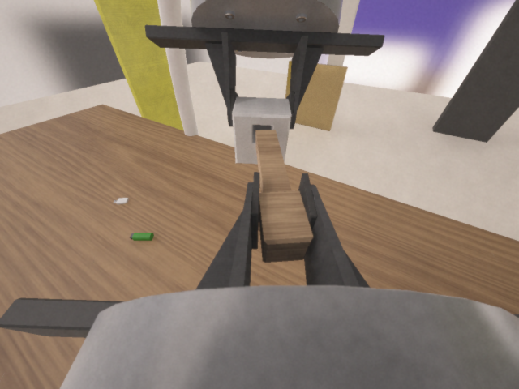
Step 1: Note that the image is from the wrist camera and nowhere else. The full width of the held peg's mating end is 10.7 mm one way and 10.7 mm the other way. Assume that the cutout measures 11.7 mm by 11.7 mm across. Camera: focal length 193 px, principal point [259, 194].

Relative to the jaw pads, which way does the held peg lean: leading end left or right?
Left
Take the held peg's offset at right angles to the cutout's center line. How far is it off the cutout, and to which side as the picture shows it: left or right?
1.8 mm to the right
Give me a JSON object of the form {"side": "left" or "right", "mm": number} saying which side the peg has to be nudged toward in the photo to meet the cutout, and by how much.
{"side": "left", "mm": 1.8}
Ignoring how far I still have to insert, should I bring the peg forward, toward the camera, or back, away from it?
I should bring it back.
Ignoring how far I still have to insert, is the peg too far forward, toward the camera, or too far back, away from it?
It's too far forward.
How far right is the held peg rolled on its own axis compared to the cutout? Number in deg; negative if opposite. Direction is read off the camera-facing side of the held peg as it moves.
-1
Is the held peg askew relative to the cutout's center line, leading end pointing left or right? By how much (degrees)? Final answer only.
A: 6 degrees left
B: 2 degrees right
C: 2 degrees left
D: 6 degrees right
A
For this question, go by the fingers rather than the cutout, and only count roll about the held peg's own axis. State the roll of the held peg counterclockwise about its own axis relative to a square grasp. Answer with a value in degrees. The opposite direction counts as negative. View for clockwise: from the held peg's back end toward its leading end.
0
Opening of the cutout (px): [262, 134]
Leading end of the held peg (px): [265, 138]
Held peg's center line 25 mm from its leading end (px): [270, 166]
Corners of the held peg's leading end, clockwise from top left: [255, 130], [275, 129], [274, 146], [255, 147]
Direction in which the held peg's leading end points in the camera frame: [-0.08, -0.74, 0.67]
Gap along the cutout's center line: 6.6 mm
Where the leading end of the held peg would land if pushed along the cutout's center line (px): [265, 132]
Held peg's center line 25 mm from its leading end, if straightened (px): [264, 166]
